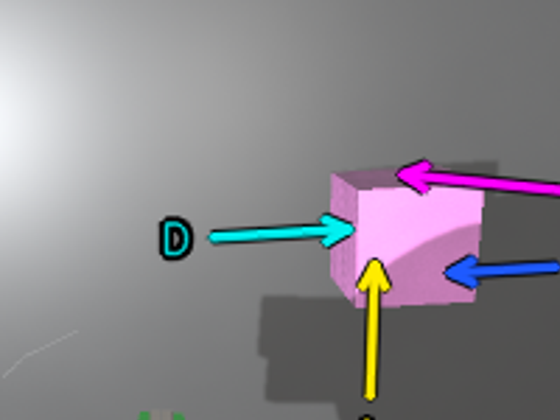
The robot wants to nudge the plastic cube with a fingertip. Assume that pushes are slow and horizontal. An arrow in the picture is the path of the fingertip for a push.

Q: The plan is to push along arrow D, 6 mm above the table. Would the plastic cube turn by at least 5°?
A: No.
